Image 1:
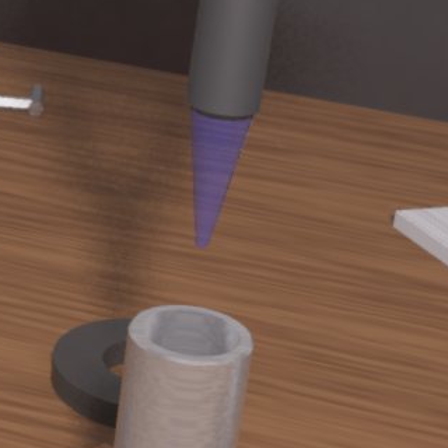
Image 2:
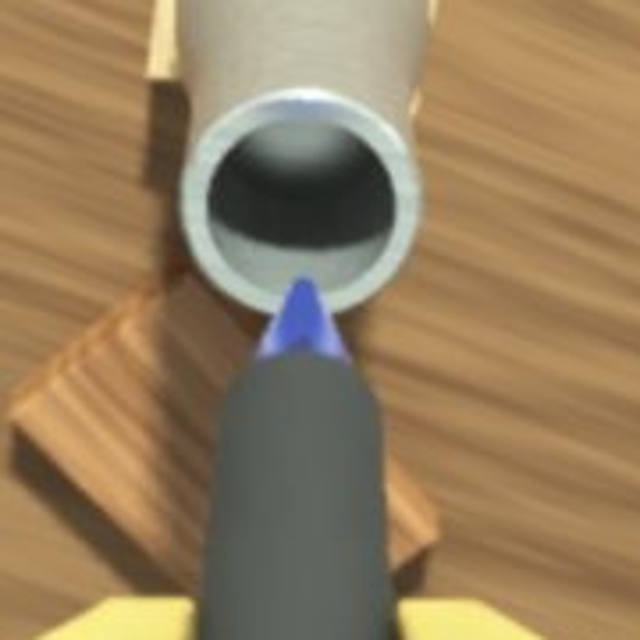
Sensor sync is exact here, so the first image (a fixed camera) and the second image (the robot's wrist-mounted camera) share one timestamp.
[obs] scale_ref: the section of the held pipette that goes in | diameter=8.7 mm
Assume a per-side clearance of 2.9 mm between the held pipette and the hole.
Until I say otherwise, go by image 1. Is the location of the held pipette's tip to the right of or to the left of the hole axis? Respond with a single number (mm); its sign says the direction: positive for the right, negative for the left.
-0.3
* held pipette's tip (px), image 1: (201, 245)
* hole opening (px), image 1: (191, 332)
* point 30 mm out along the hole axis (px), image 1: (219, 137)
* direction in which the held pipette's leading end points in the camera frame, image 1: [-0.10, 0.91, 0.40]
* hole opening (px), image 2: (301, 209)
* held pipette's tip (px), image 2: (303, 288)
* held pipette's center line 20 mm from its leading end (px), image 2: (300, 416)
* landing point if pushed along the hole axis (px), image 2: (303, 218)
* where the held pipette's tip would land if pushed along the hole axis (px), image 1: (189, 330)
